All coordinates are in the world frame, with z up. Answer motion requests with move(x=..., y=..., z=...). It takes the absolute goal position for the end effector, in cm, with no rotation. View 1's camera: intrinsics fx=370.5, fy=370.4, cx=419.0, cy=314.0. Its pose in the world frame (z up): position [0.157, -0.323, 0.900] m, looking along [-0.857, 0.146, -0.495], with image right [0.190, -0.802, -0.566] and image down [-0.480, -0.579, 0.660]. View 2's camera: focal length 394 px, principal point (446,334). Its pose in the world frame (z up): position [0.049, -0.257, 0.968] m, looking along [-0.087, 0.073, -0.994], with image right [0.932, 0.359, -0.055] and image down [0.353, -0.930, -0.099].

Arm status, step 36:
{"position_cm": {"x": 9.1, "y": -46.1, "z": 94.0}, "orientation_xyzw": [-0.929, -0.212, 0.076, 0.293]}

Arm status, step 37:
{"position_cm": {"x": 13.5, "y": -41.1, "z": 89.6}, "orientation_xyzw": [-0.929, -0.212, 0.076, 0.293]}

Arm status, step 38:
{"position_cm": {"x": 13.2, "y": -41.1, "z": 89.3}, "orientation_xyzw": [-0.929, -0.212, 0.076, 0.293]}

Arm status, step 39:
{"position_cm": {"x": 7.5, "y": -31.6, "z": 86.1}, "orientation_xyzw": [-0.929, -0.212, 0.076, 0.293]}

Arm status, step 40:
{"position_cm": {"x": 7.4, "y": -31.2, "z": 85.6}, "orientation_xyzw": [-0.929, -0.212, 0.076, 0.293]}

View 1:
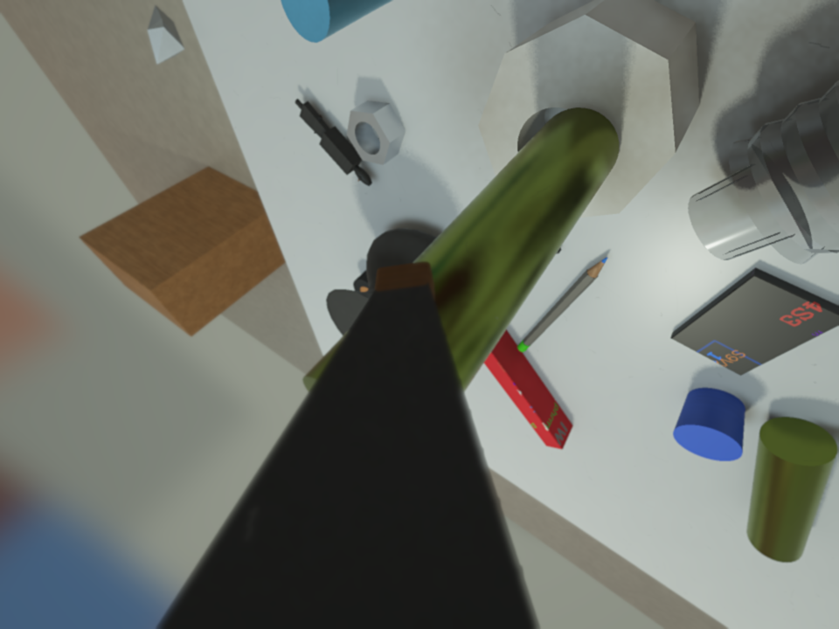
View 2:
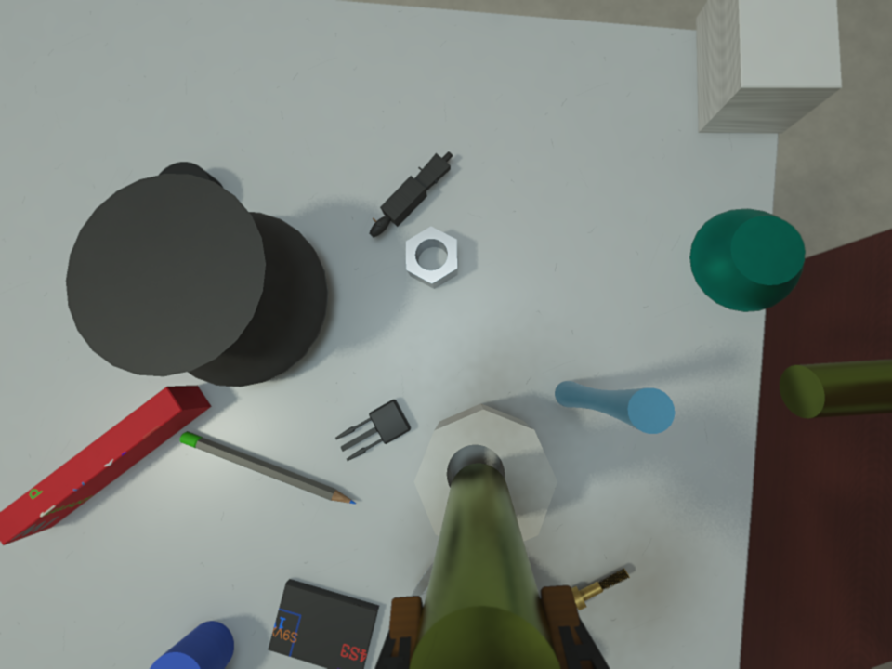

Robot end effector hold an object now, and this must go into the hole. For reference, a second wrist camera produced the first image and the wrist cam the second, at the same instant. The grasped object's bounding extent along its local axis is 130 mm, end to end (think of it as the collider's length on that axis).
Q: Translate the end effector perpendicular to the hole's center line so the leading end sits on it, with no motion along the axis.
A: move(x=6.9, y=-30.4, z=85.6)
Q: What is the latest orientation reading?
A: [-0.929, -0.212, 0.076, 0.293]
